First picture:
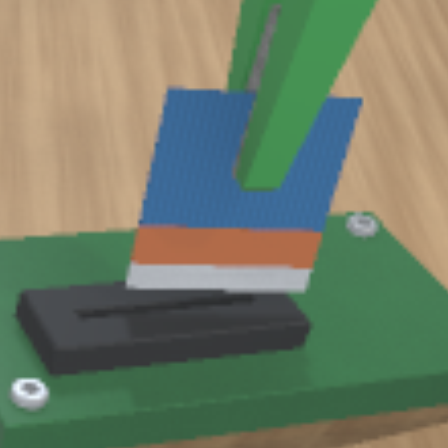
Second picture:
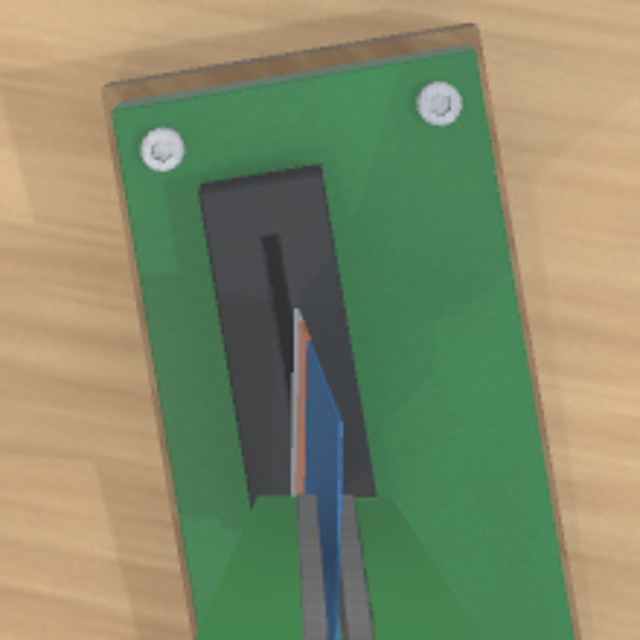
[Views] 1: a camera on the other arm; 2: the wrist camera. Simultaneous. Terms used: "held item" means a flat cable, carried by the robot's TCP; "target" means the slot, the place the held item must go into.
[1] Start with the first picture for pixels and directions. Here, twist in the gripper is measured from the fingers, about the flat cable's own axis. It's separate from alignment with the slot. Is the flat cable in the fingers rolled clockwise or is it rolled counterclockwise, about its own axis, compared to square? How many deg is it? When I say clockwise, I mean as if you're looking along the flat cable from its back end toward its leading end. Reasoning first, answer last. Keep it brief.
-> Across its leading end, its midline runs from [130, 287] to [299, 291]
Square in the fingers, that would run from [130, 287] to [299, 291]
So it's rolled about 0°
Answer: 0°
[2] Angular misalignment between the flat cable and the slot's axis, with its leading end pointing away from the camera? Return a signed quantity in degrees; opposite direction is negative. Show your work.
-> Leading end at [216, 289]
10 mm back along its center line: [231, 228]
If it were straight, that would be at [234, 231]
The difference has a component of 3.3 px farther from the camera
At about 3.5 px/mm, that's 3.3 / 3.5 = 0.9 mm
Its back end leans asin(0.9 / 10) = 5° that way, so its leading end points closer to the camera
Answer: -5
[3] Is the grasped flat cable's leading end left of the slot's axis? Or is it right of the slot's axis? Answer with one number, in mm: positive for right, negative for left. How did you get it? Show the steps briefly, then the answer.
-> Leading end at [216, 289], slot at [168, 305]
Gap along the axis ≈ 2.8 mm
Pushed straight in, it lands at [211, 304]
Its miss has a component of 40.6 px right
Scale that way ≈ 6.72 px/mm
Offset = 40.6 / 6.72 = 6.0 mm
Answer: 6.0
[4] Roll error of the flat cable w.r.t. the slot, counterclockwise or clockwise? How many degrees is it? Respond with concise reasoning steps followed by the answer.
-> Across its leading end, its midline runs from [130, 287] to [299, 291]
Matched to the slot, that would run from [135, 295] to [292, 282]
So it's rolled about 11° clockwise
Answer: 11° clockwise
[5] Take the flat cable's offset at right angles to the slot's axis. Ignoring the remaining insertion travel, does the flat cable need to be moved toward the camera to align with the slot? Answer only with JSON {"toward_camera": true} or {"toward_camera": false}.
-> {"toward_camera": true}
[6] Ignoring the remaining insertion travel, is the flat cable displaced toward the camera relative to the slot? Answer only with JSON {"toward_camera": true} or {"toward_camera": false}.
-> {"toward_camera": false}
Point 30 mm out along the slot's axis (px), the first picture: [222, 122]
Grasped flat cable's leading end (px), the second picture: [294, 434]
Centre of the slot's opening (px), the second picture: [290, 363]
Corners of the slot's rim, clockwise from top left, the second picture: [261, 238], [277, 235], [319, 488], [303, 490]
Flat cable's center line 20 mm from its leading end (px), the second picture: [320, 525]
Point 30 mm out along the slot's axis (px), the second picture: [295, 491]
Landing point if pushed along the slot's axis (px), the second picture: [293, 423]
